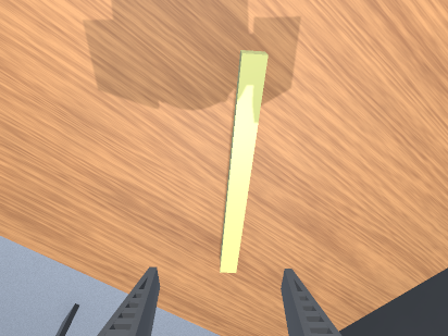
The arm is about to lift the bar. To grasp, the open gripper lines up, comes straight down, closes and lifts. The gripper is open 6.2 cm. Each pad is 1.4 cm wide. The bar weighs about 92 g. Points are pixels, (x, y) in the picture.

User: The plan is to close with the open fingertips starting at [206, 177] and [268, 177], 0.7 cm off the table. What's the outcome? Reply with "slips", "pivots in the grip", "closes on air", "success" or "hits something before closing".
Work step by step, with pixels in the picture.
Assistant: Way in: clear.
The fingers overlap it by 1.6 cm from their tips.
Width at the pads: 2.0 cm
Once gripped, the pads press on it head-on.
Weight: about 92 g
Center of mass: [237, 183], 0.5 cm horizontally from the middle of where it's gripped
The pads can hold that.
Answer: success
